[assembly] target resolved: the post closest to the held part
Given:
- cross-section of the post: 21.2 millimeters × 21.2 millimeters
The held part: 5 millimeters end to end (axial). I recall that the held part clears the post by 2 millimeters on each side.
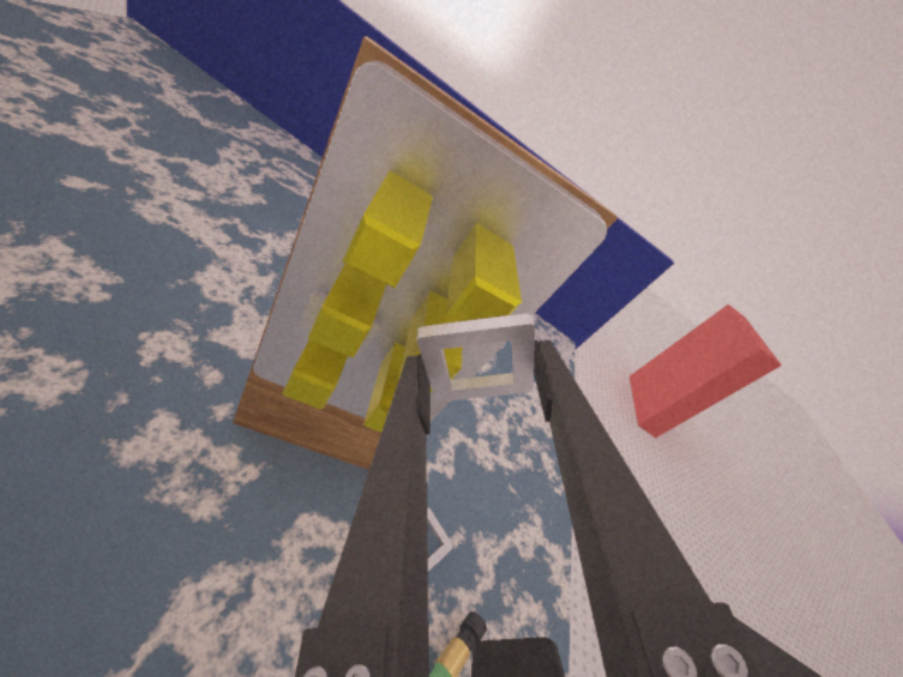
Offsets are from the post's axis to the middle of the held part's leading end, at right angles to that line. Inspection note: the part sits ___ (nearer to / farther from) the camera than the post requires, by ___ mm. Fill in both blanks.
Farther from, 11.5 mm
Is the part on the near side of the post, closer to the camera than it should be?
No
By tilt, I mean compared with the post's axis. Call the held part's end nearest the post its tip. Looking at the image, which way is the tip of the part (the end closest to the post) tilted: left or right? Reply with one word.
left
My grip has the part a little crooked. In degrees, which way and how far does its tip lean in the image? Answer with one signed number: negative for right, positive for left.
5°
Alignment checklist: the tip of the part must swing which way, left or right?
right
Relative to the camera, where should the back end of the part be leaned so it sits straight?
Toward the camera
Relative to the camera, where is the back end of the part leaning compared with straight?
Away from the camera
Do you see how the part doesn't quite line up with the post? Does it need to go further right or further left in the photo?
It needs to go further right.
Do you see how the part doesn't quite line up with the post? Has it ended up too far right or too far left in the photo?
It's ended up too far left.
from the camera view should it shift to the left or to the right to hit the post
to the right
